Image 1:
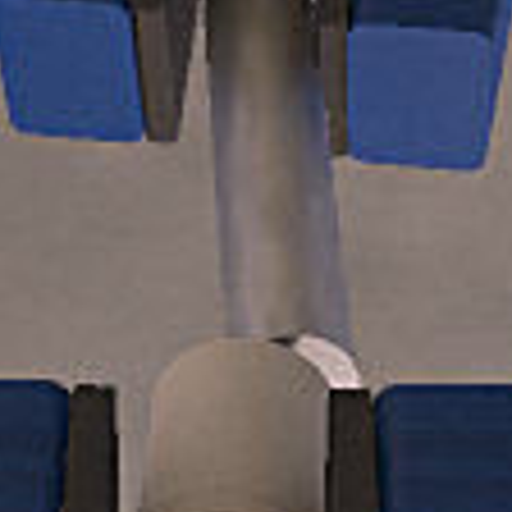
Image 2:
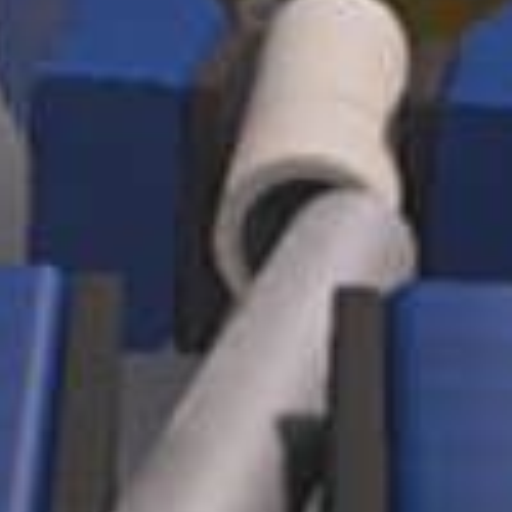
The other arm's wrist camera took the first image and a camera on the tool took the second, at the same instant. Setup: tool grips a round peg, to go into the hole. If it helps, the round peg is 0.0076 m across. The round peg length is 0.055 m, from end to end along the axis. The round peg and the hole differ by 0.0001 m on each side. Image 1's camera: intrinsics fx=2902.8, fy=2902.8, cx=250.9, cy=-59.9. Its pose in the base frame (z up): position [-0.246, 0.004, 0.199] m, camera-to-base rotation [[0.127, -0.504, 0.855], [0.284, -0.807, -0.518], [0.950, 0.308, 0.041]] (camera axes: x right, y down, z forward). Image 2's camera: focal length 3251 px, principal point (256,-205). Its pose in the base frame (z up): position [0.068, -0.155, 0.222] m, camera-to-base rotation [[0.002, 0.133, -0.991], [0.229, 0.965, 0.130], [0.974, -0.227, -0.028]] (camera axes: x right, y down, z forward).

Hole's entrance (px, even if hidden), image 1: (245,404)
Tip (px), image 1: (293,386)
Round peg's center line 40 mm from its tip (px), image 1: (258,13)
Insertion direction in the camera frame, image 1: [-0.07, 0.52, -0.85]
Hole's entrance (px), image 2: (305,241)
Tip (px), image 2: (349,254)
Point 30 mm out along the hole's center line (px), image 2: (278,414)
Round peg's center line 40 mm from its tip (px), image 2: (223,494)
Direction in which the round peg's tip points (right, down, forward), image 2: [0.17, -0.14, 0.98]
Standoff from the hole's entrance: 2 mm
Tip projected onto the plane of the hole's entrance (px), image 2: (350,247)
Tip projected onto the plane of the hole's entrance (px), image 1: (292,405)
